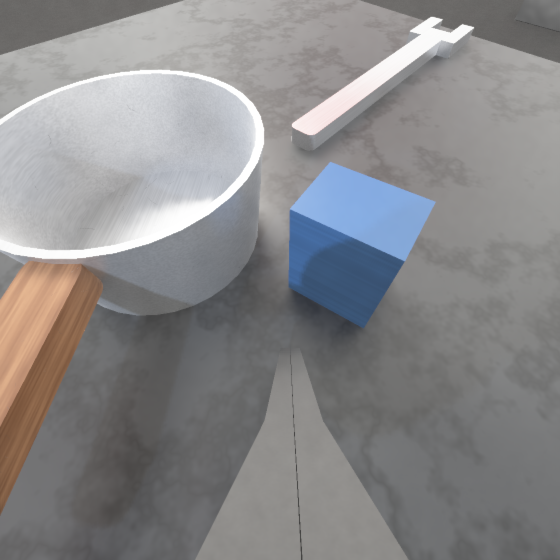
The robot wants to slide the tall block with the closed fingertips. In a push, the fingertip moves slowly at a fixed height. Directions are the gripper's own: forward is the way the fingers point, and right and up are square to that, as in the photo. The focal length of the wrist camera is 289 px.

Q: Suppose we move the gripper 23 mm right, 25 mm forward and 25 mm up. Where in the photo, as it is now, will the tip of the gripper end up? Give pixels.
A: (331, 292)

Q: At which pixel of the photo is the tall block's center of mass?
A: (348, 252)

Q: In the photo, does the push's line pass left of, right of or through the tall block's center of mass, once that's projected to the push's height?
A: Through it

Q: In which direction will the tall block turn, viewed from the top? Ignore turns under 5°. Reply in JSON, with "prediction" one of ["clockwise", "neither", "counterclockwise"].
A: {"prediction": "neither"}

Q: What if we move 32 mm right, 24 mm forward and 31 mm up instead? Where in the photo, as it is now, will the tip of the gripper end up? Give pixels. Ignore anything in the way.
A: (349, 280)
